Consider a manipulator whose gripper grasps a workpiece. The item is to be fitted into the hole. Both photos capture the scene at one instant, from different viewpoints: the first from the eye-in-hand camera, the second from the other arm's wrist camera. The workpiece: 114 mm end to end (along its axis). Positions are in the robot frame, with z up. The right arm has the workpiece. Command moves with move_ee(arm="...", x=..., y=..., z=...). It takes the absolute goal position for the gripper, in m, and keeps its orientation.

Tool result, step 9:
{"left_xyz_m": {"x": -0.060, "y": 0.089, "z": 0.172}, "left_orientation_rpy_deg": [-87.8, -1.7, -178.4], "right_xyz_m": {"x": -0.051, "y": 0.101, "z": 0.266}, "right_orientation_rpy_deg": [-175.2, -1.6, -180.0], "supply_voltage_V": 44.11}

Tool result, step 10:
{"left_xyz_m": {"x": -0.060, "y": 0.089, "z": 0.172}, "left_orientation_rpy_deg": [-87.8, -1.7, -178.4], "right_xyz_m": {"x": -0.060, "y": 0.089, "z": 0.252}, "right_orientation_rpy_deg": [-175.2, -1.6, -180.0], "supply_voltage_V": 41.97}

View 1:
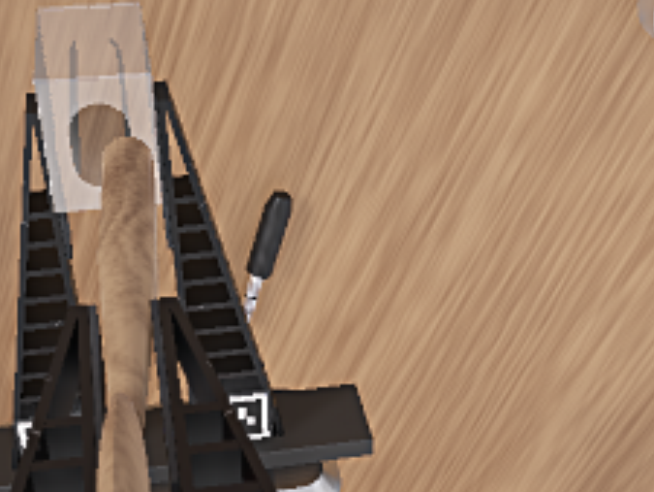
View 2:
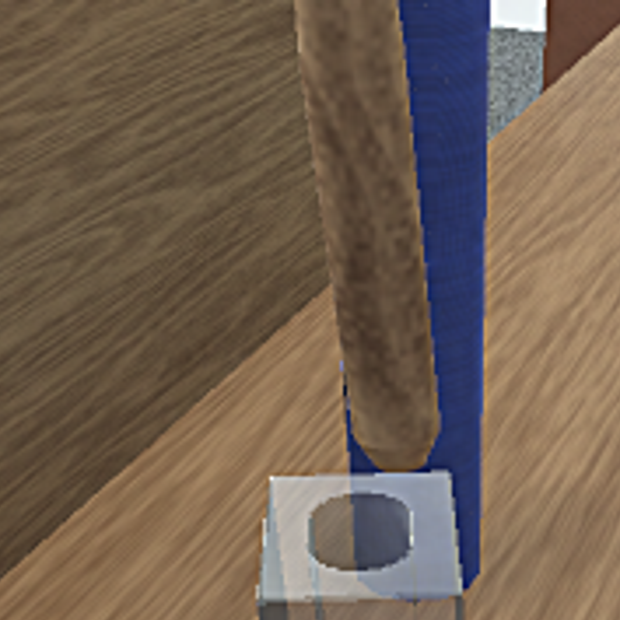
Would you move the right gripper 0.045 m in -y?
move_ee(arm="right", x=-0.060, y=0.044, z=0.252)

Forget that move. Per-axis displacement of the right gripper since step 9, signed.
{"x": -0.009, "y": -0.012, "z": -0.014}

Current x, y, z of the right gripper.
{"x": -0.060, "y": 0.089, "z": 0.252}
